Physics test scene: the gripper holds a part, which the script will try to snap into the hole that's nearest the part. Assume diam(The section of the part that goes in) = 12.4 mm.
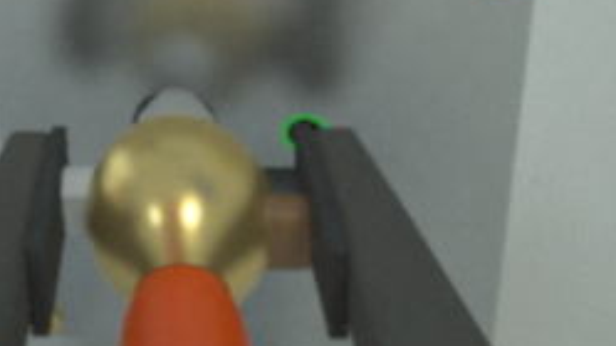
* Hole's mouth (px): [175, 126]
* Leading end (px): [175, 104]
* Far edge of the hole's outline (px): [171, 160]
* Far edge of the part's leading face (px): [173, 121]
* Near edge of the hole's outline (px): [179, 91]
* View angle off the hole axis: 40°
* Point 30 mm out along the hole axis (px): [157, 275]
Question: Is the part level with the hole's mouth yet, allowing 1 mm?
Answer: Yes
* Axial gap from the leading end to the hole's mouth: 0.6 mm
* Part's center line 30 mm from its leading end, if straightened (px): [157, 251]
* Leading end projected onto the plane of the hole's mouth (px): [175, 102]
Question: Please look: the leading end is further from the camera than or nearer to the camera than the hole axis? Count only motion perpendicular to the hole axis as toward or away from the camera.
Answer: Nearer
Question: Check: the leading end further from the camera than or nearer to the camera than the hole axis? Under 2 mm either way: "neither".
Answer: Nearer
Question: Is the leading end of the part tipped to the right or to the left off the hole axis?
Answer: Left
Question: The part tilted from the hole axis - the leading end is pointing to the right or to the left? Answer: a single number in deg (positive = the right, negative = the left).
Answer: -6
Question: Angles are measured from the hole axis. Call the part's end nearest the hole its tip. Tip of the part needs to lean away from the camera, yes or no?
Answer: Yes
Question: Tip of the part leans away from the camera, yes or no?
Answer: No
